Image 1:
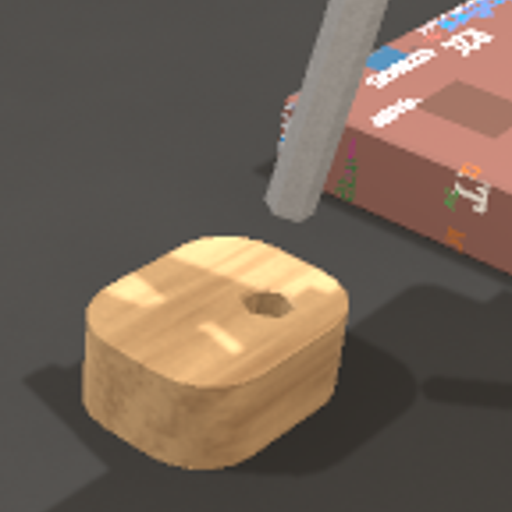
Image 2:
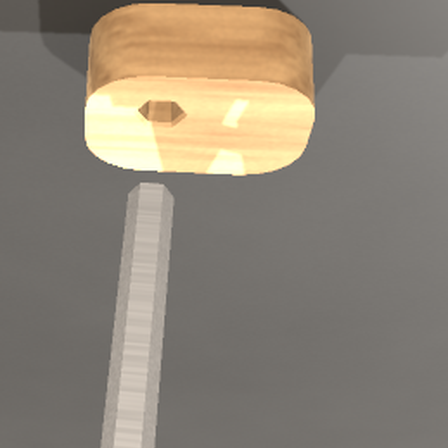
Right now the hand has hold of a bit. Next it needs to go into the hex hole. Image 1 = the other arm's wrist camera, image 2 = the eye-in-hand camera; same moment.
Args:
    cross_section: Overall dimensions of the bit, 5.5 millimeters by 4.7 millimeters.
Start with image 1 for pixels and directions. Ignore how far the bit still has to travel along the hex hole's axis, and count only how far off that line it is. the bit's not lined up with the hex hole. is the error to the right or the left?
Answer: to the right
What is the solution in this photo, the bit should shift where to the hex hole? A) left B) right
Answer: A
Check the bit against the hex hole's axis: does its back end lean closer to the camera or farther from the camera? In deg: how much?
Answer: 2.9 deg closer
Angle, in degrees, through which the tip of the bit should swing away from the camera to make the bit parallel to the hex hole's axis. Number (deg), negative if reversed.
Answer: -2.9
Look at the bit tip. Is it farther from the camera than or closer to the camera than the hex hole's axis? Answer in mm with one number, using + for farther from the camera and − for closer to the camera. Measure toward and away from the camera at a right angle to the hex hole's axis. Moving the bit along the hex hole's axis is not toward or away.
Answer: 0.5
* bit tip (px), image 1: (288, 209)
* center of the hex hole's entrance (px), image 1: (268, 301)
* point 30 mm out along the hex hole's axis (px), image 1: (300, 55)
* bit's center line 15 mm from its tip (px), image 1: (328, 91)
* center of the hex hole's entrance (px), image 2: (160, 114)
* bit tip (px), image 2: (151, 193)
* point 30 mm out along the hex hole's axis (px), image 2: (153, 336)
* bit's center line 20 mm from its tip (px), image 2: (138, 334)
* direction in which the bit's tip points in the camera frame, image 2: [0.12, -0.79, 0.61]
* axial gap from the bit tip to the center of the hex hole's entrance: 11.7 mm
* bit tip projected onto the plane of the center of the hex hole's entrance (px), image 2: (154, 112)
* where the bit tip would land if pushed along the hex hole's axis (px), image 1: (276, 299)
